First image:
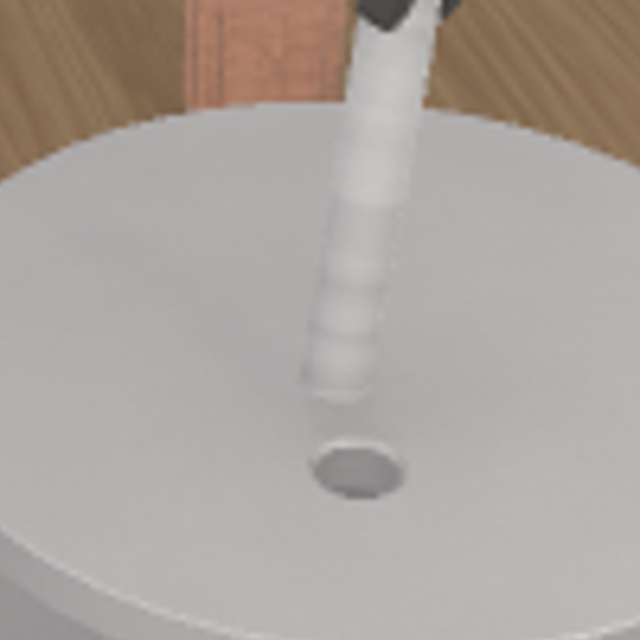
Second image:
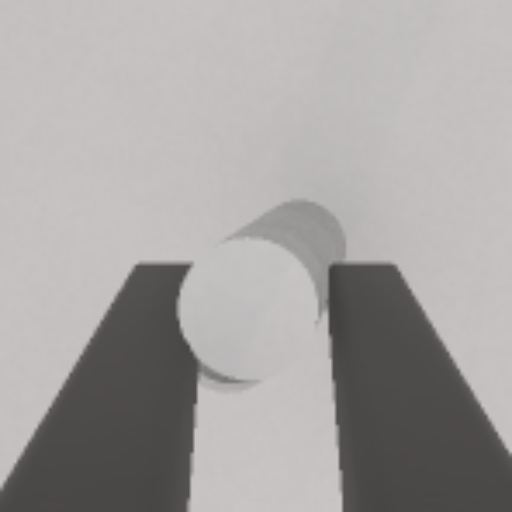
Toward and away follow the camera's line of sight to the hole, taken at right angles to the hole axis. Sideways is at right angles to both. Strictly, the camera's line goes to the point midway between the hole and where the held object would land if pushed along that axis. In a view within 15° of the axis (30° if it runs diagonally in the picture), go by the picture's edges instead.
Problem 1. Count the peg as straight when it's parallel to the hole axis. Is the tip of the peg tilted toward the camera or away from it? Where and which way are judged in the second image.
away

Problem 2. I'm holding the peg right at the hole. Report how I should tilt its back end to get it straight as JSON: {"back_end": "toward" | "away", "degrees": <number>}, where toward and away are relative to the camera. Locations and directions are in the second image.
{"back_end": "away", "degrees": 14}

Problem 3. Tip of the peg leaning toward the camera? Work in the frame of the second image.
No

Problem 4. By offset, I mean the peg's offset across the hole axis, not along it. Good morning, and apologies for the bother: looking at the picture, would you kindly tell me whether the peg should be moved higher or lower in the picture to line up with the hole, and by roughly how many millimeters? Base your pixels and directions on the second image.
Lower, by 4.4 mm

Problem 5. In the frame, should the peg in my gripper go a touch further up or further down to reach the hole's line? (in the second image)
down

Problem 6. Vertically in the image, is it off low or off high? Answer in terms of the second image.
High

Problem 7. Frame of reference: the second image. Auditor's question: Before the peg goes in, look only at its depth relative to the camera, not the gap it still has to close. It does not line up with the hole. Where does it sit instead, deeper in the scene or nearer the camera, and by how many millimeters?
Nearer the camera, 9.5 mm

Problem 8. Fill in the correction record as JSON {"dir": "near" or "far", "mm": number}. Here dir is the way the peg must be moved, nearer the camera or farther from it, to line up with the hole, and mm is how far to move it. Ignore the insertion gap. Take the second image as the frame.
{"dir": "far", "mm": 9.5}

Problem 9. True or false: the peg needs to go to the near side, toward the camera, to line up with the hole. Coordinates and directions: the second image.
False
